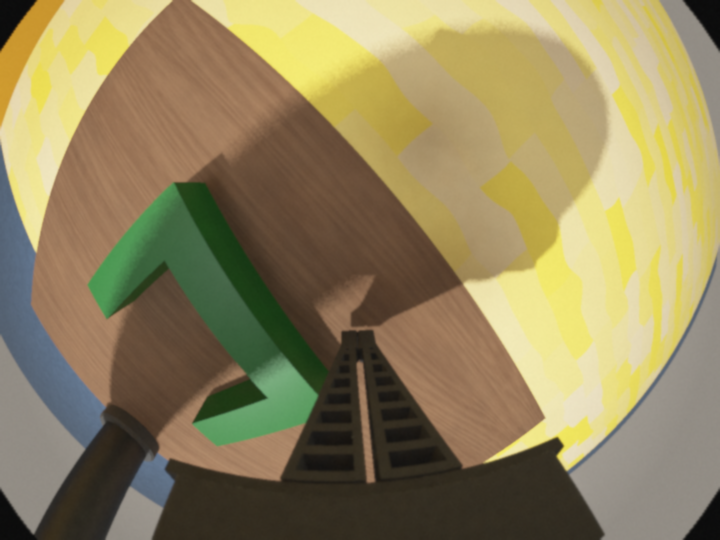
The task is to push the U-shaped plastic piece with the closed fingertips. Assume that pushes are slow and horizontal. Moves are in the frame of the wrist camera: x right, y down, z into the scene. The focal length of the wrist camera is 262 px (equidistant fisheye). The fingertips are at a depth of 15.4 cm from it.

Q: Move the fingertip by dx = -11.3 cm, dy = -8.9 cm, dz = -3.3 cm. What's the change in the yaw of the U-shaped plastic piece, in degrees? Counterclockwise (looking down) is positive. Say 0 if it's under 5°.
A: 12
